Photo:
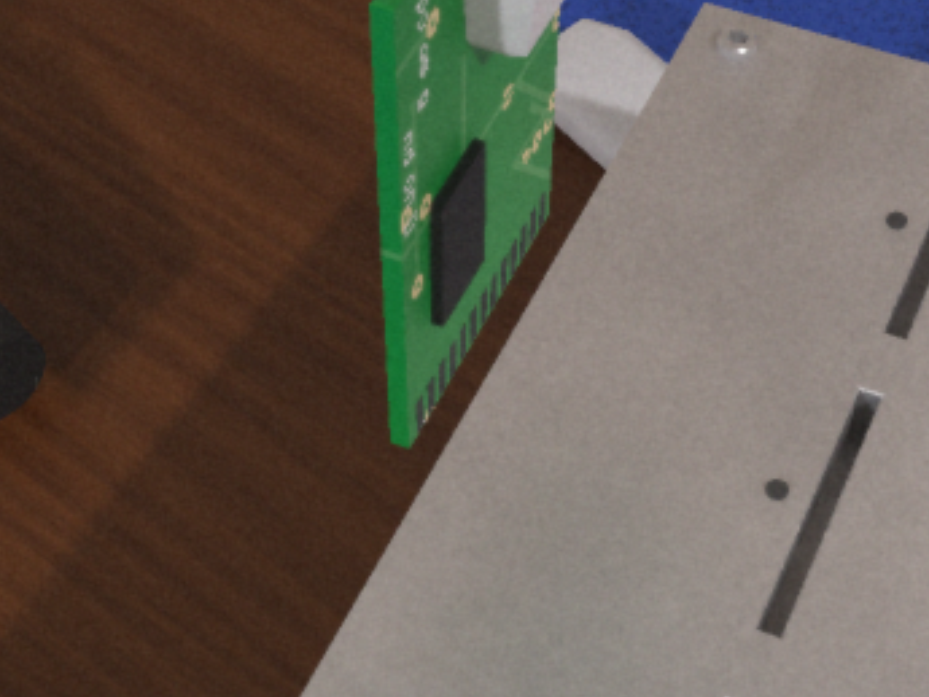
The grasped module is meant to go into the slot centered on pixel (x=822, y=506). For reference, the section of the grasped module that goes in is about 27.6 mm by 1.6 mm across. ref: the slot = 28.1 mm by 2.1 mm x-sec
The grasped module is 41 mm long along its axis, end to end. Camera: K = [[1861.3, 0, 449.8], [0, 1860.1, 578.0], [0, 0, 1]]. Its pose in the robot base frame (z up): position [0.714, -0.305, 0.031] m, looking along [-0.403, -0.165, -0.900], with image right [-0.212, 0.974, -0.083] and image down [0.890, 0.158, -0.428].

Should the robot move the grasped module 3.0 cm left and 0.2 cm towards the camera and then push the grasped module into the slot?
Not yet. That move goes the wrong way. Shift the grasped module 3.0 cm right and 0.2 cm towards the camera. Then slide it straight in.
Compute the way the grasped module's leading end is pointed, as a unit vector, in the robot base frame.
[0.18, -0.04, -0.98]
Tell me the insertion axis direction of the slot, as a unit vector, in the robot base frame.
[0.18, -0.04, -0.98]
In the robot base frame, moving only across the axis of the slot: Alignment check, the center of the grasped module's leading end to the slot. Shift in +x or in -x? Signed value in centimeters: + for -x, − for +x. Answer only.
0.0
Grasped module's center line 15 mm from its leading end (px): [474, 186]
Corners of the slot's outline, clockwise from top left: [859, 388], [882, 395], [781, 636], [756, 627]
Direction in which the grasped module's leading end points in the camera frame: [0.00, 0.57, 0.82]
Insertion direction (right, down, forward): [0.01, 0.57, 0.82]
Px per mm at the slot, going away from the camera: 9.2
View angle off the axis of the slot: 38.5°
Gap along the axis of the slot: 1.6 cm
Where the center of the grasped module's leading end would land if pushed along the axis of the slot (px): [472, 449]
